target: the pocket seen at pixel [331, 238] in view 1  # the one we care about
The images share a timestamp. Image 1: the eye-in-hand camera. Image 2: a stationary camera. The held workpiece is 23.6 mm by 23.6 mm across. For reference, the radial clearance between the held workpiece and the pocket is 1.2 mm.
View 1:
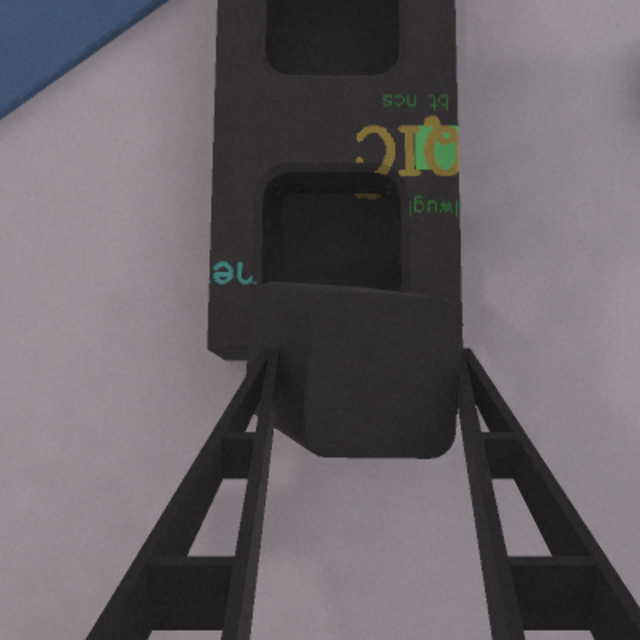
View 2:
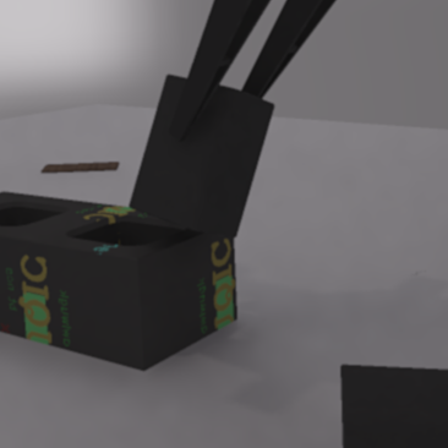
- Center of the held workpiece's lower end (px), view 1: [312, 350]
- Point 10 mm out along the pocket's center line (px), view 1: [330, 227]
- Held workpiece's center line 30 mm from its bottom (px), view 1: [368, 370]
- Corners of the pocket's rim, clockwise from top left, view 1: [262, 170], [400, 170], [401, 308], [259, 308]
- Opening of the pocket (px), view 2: [127, 229]
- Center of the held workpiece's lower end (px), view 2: [182, 222]
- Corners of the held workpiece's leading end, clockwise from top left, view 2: [122, 205], [172, 215], [241, 239], [193, 230]
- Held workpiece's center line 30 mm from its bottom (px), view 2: [213, 116]
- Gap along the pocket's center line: 5 mm
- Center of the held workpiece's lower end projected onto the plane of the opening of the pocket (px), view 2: [183, 241]
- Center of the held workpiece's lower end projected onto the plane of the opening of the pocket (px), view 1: [313, 353]
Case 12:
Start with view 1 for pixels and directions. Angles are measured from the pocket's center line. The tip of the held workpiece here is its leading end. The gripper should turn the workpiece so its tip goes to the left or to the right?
So the tip goes to the right.
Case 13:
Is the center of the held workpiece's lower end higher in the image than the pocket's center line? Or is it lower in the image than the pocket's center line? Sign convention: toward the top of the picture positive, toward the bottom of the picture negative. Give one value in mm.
-21
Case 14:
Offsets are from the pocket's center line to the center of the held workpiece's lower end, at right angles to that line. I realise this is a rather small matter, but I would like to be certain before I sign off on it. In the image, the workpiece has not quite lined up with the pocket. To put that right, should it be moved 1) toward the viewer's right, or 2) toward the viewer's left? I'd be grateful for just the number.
1
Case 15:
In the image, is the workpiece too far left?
Yes
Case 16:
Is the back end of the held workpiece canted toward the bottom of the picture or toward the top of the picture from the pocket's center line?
Down
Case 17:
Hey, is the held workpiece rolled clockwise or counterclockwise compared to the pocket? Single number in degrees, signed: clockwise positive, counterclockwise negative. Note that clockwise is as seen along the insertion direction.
3
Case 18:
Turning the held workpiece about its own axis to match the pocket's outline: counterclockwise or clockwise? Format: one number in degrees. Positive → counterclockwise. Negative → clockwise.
3
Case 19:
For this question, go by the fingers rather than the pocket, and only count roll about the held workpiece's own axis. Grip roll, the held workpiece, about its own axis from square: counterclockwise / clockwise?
Clockwise
